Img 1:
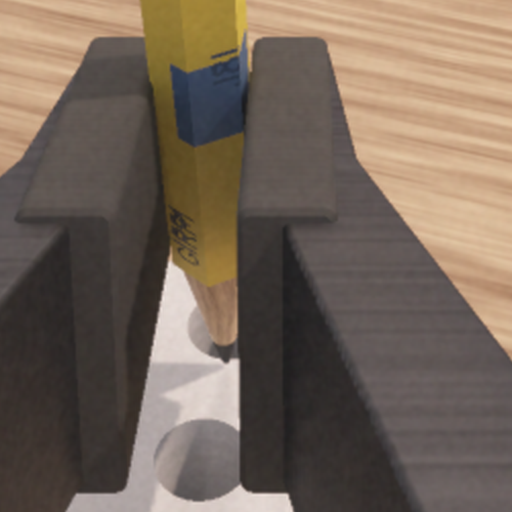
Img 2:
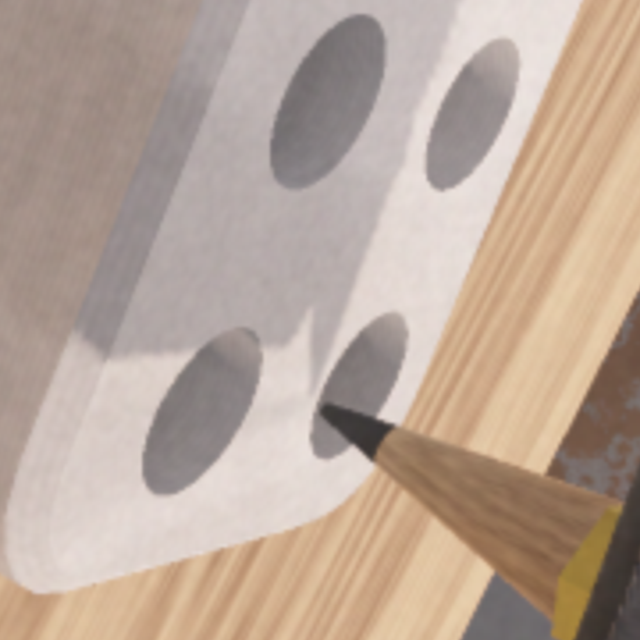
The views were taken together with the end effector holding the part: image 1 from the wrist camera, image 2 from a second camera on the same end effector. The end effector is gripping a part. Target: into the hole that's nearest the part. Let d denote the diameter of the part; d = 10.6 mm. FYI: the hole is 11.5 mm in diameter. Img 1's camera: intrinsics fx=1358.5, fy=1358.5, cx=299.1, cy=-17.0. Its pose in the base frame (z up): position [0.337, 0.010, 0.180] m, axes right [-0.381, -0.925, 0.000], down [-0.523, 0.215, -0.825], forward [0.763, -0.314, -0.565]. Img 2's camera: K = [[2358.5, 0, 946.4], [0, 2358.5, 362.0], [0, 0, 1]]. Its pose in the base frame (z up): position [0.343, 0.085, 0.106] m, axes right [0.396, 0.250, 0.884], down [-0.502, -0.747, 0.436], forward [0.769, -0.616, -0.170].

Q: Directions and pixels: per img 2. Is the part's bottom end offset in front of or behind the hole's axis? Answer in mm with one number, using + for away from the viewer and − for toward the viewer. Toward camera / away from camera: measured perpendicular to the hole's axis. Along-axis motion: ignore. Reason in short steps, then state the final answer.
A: Img 2: leading end at (325, 409), hole at (360, 385)
Img 1: leading end at (226, 360), hole at (231, 324)
Let g be the gap along the axis, d the offset away from img 2's camera, and s the offset downward in img 2
s ≈ 2.5 mm
In img 2 it looks -1.3 mm out along the axis: 0.93 g + 0.37 d = -1.3
In img 1 it looks -0.8 mm across the axis (right is positive): 0.47 d + 0.88 s = -0.8
Solving: g = 1.1 mm, d = -6.4 mm
Answer: -6.4

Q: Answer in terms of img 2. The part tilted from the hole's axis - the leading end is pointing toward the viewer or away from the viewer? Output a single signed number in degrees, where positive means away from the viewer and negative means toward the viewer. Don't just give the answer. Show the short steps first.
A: If it were straight, the part would be seen about 68° from end-on
It's seen about 61° from end-on
Its back end leans 68 - 61 = 7° toward the viewer, so its leading end points away from the viewer
Answer: 7
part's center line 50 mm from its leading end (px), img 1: (201, 82)
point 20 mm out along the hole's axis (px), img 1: (226, 213)
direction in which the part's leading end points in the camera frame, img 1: [0.01, 0.75, 0.66]
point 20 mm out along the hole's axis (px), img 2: (607, 514)
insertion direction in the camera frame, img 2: [-0.88, -0.44, 0.17]
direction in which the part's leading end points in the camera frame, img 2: [-0.85, -0.44, 0.29]
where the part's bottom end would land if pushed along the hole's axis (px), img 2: (309, 401)
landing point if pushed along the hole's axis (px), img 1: (226, 366)

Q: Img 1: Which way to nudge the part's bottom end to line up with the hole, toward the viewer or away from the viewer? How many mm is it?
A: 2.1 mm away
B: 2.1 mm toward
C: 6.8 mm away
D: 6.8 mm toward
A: C

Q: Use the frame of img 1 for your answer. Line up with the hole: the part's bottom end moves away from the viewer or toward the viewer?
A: away
